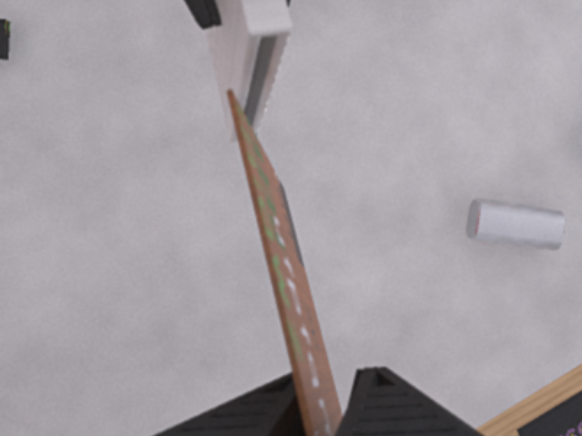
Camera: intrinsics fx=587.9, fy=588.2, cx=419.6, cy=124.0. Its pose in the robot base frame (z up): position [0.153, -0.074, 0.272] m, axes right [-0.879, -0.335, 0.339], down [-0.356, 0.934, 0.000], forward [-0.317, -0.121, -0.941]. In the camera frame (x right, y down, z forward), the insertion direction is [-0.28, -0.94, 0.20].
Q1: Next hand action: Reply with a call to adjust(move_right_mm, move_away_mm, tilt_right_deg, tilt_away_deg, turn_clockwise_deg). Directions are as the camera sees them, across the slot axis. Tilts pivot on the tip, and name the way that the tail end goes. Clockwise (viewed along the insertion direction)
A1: adjust(0.9, -6.6, -1, 10, 14)
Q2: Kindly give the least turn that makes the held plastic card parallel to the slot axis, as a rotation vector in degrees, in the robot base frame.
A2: [-8, -5, 0]
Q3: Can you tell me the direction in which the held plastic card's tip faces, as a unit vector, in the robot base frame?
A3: [0.48, -0.76, -0.44]
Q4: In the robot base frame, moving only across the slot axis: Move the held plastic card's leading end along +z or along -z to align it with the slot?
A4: +z
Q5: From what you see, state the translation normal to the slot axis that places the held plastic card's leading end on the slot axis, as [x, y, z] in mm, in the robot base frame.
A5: [0.7, -1.8, 6.4]
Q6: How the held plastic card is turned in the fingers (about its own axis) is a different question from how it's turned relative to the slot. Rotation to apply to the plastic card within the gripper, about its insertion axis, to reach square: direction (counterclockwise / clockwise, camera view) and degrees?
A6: counterclockwise, 8°
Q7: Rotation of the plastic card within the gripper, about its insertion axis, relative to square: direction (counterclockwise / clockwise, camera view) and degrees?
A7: clockwise, 8°
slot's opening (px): [254, 99]
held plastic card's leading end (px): [261, 149]
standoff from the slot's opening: 8.3 mm
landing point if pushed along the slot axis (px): [252, 110]
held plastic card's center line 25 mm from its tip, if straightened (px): [290, 275]
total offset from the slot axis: 6.7 mm
